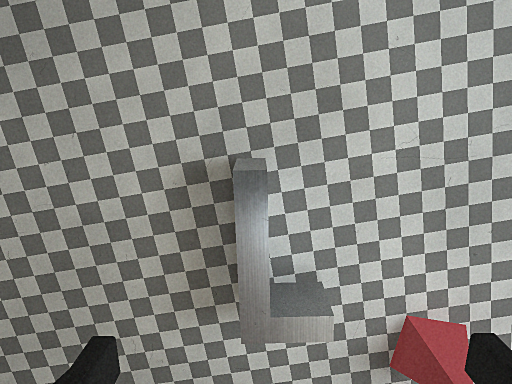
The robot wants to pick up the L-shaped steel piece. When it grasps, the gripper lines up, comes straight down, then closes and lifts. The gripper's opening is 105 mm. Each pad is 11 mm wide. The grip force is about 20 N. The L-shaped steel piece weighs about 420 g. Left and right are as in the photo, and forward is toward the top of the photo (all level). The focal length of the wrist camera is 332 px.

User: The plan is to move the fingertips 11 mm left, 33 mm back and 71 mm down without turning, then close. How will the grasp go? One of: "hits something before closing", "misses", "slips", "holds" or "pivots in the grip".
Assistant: holds

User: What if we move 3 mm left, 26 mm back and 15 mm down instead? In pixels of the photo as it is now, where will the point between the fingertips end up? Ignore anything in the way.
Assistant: (276, 383)
